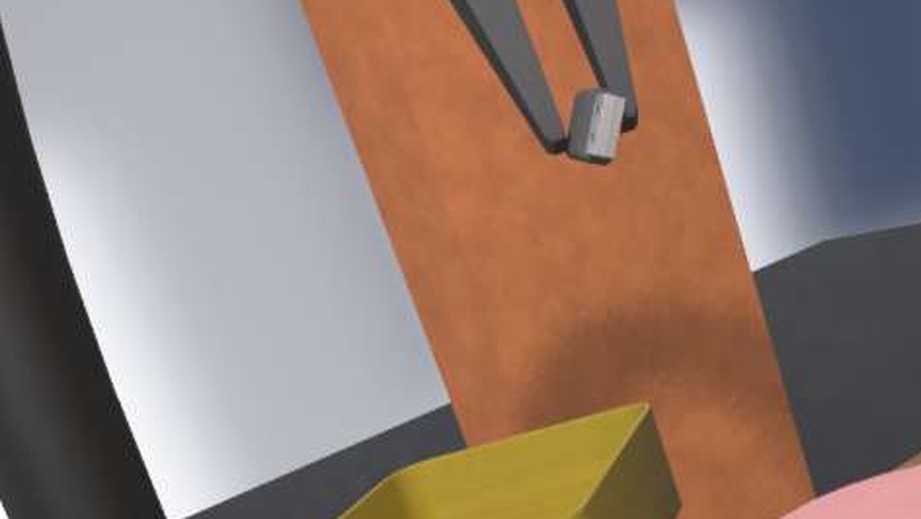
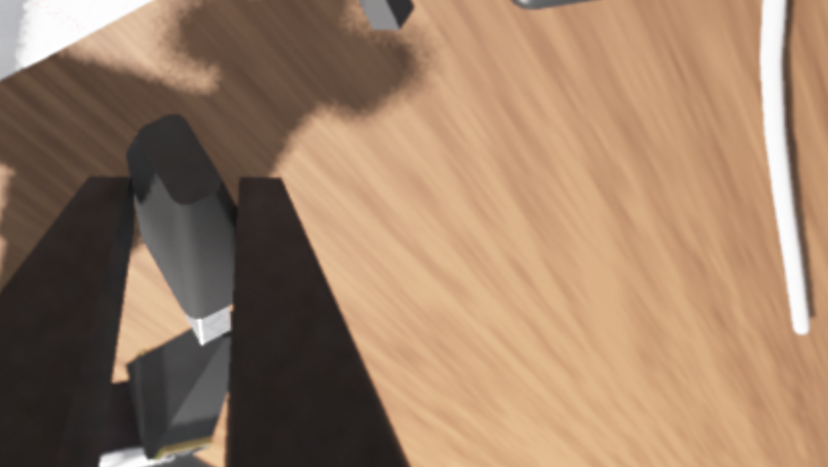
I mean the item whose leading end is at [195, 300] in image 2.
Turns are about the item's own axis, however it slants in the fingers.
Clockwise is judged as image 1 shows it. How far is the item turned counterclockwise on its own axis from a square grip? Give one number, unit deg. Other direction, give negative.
-29

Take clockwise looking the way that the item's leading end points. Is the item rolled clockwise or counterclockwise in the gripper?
counterclockwise

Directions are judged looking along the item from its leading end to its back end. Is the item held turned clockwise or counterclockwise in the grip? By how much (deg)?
clockwise, 29°

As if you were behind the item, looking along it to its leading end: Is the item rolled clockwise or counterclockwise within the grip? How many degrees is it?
counterclockwise, 29°
